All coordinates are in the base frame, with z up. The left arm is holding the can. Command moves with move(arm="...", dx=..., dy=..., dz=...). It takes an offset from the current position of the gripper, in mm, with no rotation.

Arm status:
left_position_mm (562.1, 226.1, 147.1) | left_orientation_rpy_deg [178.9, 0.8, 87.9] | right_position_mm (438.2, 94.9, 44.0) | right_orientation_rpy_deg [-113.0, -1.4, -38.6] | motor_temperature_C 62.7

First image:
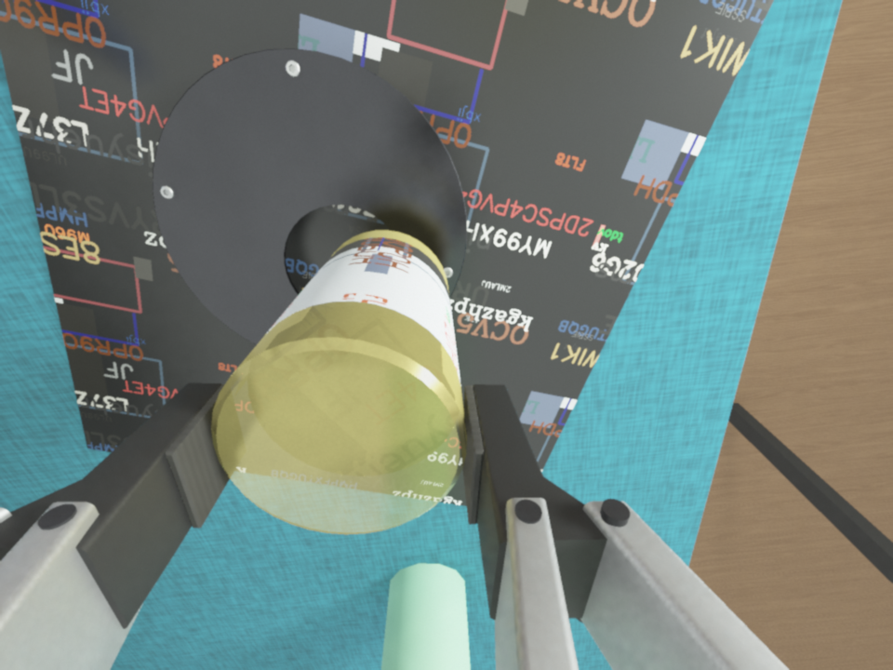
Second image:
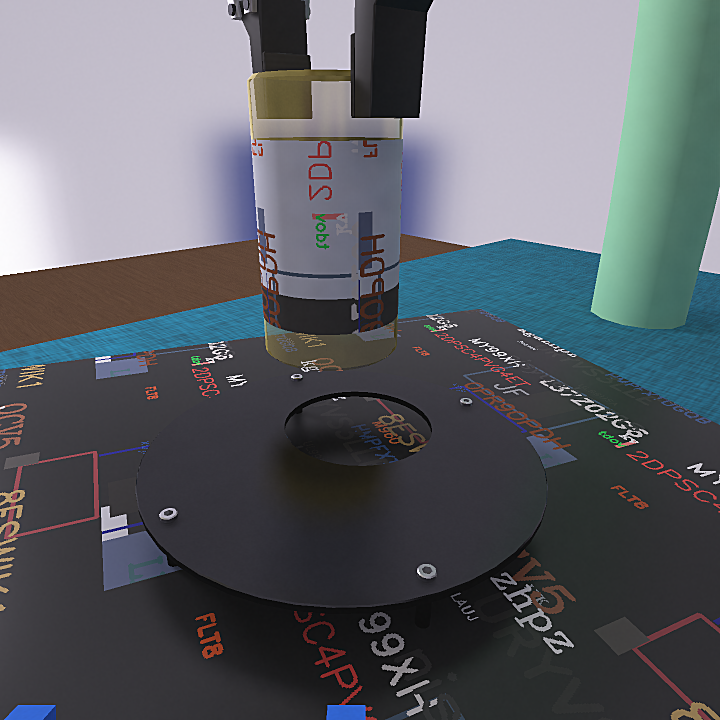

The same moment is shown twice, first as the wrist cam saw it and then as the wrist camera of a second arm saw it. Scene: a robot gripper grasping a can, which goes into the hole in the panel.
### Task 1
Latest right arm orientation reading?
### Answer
[-113.0, -1.4, -38.6]
